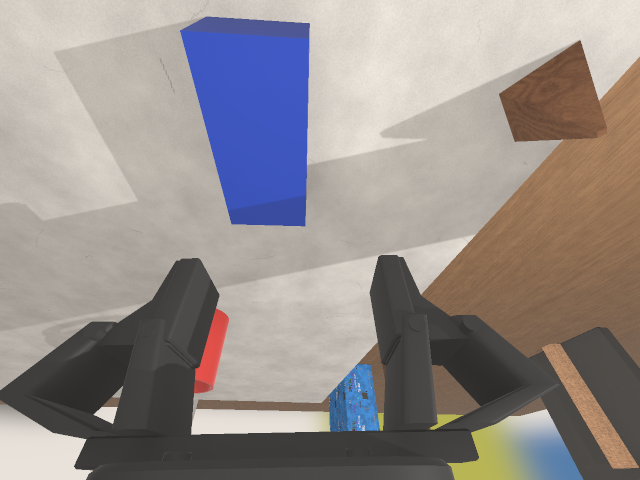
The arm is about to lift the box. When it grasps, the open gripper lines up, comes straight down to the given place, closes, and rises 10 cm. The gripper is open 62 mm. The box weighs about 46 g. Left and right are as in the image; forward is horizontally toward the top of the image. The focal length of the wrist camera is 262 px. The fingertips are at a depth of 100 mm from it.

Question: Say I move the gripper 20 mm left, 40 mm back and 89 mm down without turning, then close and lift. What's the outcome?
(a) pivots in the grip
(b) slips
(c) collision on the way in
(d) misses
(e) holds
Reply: e

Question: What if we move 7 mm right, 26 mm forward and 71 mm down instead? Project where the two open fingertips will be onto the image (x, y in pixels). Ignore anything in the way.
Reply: [247, 127] and [372, 126]

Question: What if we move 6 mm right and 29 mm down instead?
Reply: [241, 225] and [376, 223]
